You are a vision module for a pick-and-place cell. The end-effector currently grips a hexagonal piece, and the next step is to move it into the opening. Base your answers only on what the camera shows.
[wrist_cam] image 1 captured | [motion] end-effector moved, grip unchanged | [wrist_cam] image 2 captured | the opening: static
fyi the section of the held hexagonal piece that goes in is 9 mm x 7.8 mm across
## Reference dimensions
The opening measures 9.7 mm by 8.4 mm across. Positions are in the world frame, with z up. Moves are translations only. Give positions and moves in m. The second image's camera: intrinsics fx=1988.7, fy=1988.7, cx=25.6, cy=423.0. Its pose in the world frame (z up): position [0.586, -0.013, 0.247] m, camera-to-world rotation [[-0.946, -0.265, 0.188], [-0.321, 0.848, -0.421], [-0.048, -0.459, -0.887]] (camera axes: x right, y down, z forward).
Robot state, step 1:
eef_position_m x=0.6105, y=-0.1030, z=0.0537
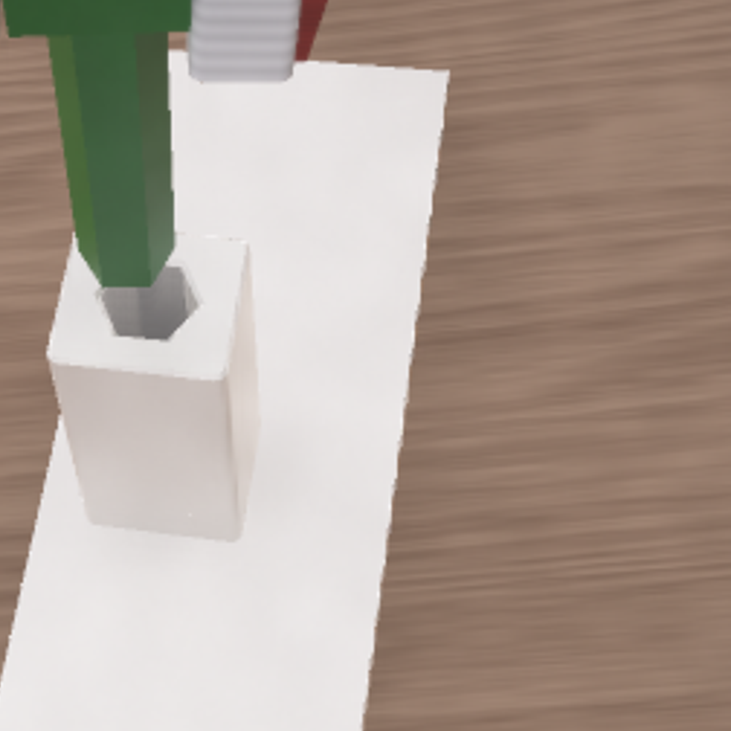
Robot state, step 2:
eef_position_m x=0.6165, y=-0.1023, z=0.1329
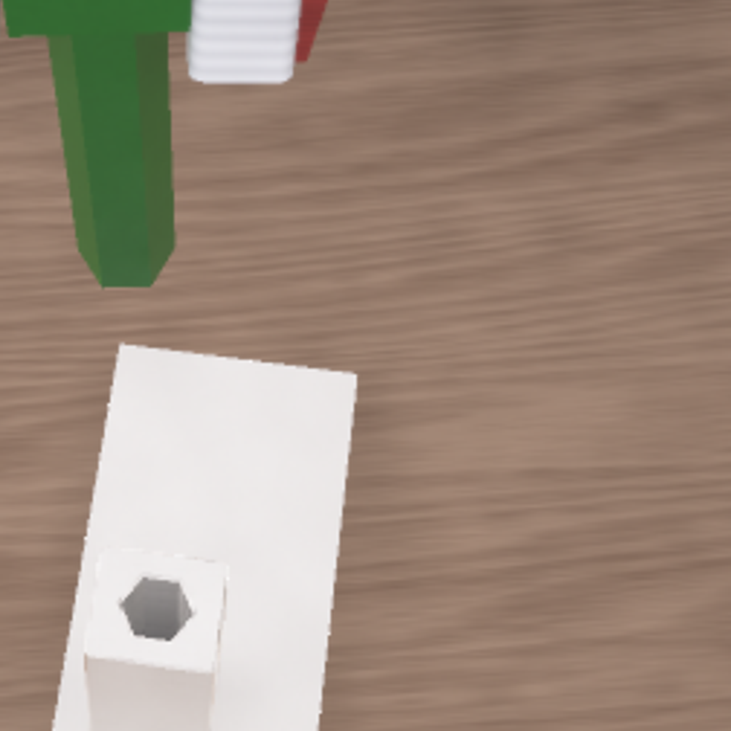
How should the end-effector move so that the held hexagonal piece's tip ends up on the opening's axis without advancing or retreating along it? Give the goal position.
x=0.6128, y=-0.1027, z=0.1329
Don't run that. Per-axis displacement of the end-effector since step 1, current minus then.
x=0.0060, y=0.0007, z=0.0792
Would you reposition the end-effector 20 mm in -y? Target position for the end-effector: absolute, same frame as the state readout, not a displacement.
x=0.6165, y=-0.1223, z=0.1329
